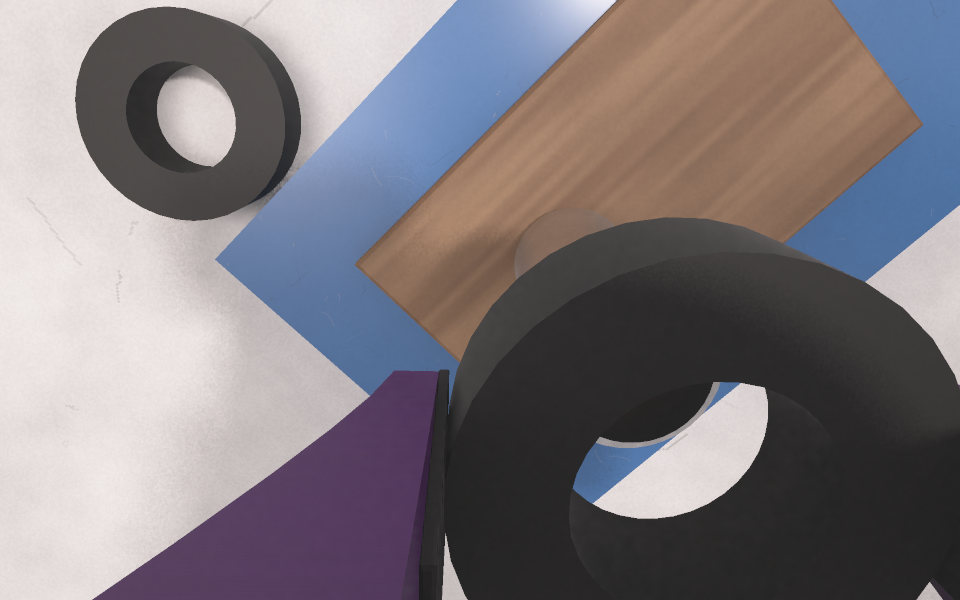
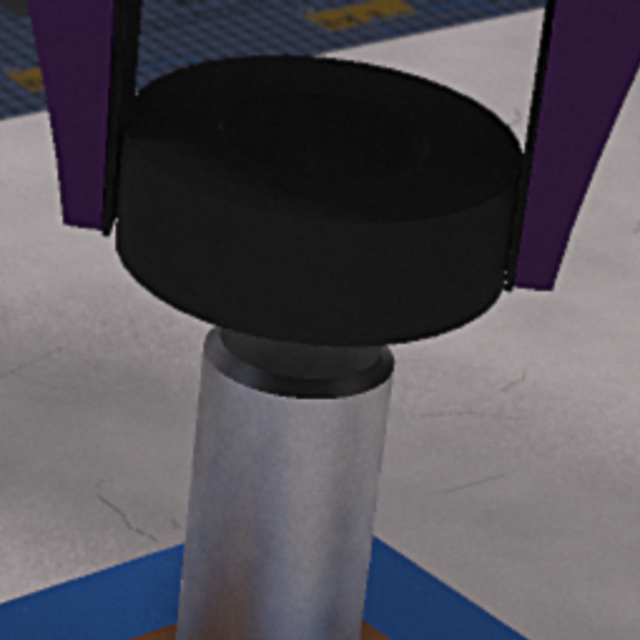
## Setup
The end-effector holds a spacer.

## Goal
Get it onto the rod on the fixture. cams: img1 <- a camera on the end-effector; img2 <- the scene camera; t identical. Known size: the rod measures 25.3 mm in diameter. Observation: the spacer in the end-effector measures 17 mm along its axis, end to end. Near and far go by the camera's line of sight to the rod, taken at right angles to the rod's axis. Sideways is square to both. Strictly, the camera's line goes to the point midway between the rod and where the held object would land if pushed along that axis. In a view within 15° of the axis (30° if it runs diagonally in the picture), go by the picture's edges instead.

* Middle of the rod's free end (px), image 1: (637, 373)
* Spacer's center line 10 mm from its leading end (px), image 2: (318, 185)
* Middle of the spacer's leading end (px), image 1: (658, 424)
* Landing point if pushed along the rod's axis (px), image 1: (636, 386)

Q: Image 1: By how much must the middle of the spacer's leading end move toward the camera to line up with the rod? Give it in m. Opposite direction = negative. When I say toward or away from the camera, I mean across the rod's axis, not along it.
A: 0.0017
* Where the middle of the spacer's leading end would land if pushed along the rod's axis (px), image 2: (302, 333)
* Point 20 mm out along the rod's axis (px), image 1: (683, 448)
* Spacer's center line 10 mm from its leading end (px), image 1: (684, 469)
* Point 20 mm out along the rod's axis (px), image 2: (316, 198)
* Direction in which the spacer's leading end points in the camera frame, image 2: [-0.10, 0.80, 0.59]
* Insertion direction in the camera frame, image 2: [-0.10, 0.80, 0.59]
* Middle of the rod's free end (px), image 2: (300, 340)
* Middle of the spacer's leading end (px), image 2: (310, 257)

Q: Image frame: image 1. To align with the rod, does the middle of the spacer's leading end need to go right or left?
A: Right

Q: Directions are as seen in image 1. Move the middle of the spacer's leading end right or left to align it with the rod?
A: Right
